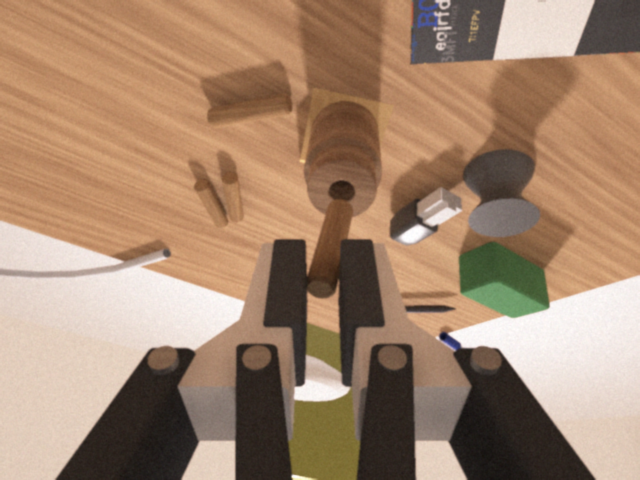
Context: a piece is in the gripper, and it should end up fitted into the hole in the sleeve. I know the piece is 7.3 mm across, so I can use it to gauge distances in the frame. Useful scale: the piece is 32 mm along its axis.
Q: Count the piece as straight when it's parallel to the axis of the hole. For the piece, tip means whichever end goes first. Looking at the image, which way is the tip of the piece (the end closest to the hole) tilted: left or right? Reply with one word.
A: right
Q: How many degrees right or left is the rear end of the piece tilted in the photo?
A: 6.7° left.
